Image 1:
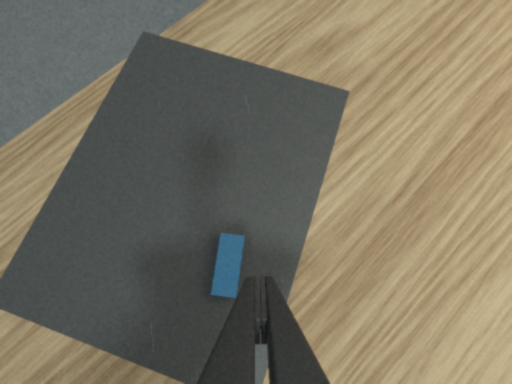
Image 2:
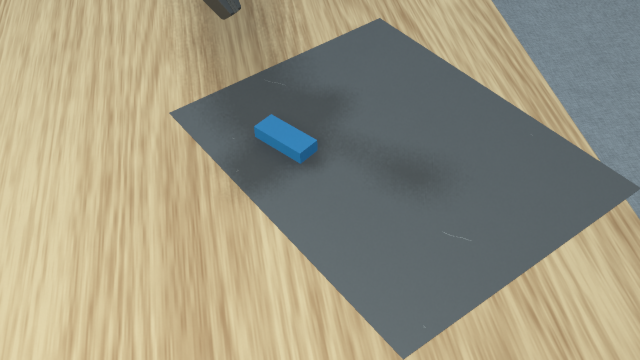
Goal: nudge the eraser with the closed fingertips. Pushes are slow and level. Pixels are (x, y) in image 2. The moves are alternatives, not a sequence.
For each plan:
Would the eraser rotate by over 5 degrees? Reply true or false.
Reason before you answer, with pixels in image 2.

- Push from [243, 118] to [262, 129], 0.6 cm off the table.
Center of mass: [285, 138]
Looking along the push, its line passes 0.4 cm right of the center of mass.
That leaves almost no lever to turn it.
Answer: false

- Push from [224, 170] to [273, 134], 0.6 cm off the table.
Center of mass: [285, 138]
Looking along the push, its line passes 1.1 cm left of the center of mass.
Pushing on the left turns it clockwise.
Answer: true

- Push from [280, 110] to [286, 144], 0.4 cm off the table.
Center of mass: [285, 138]
The line of the push goes through the center of mass.
The fingertip meets that side 51° from head-on, so it slides along it, and the force ends up right of the center of mass.
That turns it counterclockwise.
Answer: true
